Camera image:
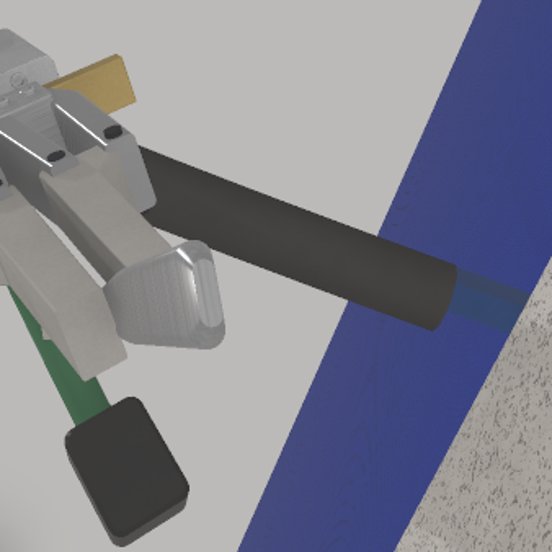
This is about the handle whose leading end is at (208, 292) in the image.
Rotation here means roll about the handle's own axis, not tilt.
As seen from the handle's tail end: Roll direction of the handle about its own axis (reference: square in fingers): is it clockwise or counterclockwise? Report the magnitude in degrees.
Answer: Counterclockwise, 17°
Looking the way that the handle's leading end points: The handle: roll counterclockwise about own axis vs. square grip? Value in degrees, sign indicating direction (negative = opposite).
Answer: 17
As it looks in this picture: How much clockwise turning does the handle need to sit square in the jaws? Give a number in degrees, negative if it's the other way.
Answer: -17
